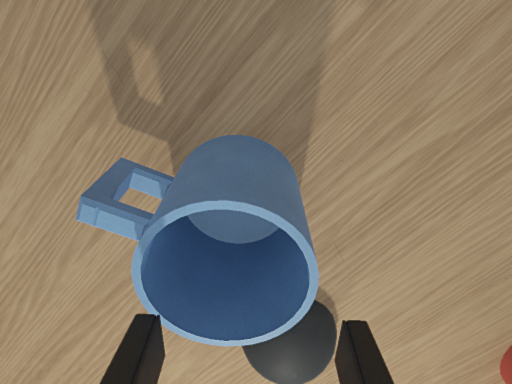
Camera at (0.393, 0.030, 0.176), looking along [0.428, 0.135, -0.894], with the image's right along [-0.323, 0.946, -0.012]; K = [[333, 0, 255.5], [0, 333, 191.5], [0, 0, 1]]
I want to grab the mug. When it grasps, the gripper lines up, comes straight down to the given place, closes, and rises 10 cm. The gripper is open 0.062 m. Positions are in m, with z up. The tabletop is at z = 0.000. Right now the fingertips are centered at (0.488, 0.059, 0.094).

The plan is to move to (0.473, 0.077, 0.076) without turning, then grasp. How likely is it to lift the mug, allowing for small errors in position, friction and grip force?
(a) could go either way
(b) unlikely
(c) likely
a

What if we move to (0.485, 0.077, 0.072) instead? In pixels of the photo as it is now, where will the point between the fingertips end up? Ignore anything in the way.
(295, 298)

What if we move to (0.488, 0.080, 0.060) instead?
(296, 285)

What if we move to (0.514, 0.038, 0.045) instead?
(197, 280)

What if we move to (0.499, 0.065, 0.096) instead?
(256, 364)
